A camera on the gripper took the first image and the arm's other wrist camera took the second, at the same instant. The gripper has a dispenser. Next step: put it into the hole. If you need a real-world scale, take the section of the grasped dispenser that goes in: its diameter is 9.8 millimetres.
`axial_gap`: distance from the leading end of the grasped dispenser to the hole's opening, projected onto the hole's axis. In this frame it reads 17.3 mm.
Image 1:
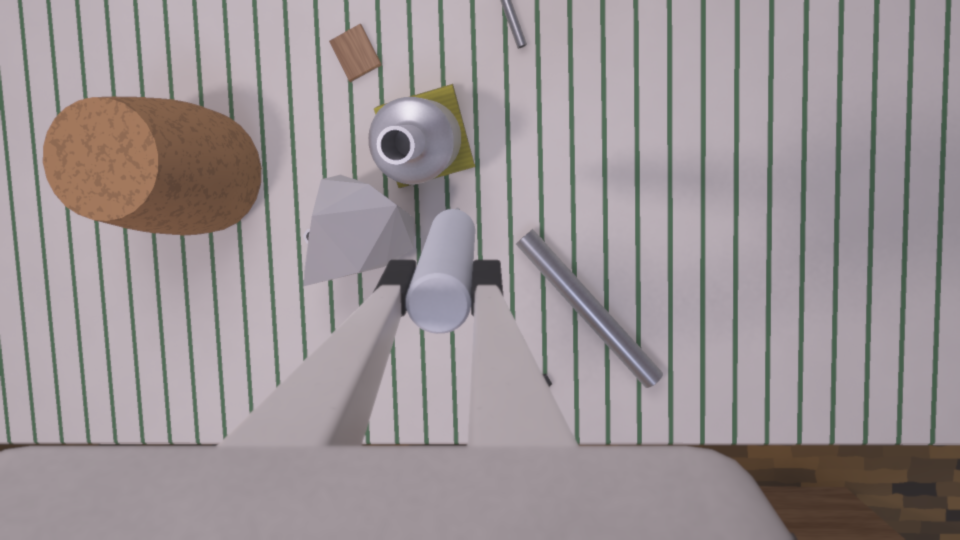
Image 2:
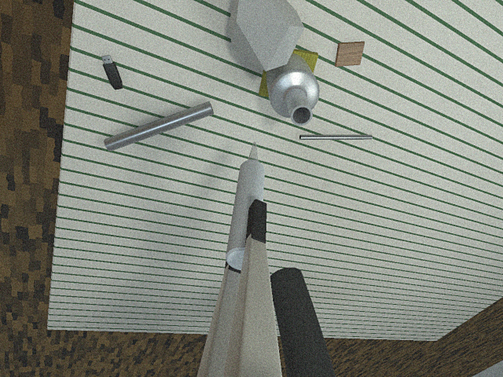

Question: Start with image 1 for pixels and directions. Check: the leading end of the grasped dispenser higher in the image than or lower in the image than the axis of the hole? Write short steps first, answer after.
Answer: Tip at (457,209), hole at (395,145)
Gap along the axis ≈ 17.3 mm
Pushed straight in, it lands at (460,203)
Its miss has a component of 58.6 px toward the bottom of the picture
Scale that way ≈ 2.14 px/mm
Offset = 58.6 / 2.14 = 27.4 mm
=> Lower

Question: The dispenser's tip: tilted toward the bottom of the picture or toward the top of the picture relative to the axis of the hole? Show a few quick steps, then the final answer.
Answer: Tip at (457,209)
50 mm back along its center line: (451,239)
If it were straight, that would be at (446,230)
The difference has a component of 8.7 px toward the bottom of the picture
At about 2.69 px/mm, that's 8.7 / 2.69 = 3.2 mm
Its rear end leans asin(3.2 / 50) = 4° that way, so its tip points toward the top of the picture
=> Up

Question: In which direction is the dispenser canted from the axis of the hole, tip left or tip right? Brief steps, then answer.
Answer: Tip at (457,209)
50 mm back along its center line: (451,239)
If it were straight, that would be at (446,230)
The difference has a component of 4.8 px right
At about 2.73 px/mm, that's 4.8 / 2.73 = 1.8 mm
Its rear end leans asin(1.8 / 50) = 2° that way, so its tip points left
=> Left

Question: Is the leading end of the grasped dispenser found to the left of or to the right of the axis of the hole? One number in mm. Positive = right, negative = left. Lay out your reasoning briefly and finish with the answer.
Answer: Tip at (457,209), hole at (395,145)
Gap along the axis ≈ 17.3 mm
Pushed straight in, it lands at (460,203)
Its miss has a component of 63.6 px right
Scale that way ≈ 2.12 px/mm
Offset = 63.6 / 2.12 = 30.0 mm
=> +30.0
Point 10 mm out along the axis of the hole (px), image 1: (391,146)
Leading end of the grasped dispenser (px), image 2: (254,142)
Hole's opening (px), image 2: (301,115)
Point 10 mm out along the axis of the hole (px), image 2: (303,121)
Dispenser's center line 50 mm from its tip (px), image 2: (250,180)
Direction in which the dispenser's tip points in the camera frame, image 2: [0.06, -0.61, 0.79]
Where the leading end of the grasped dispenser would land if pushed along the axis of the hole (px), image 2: (254,132)
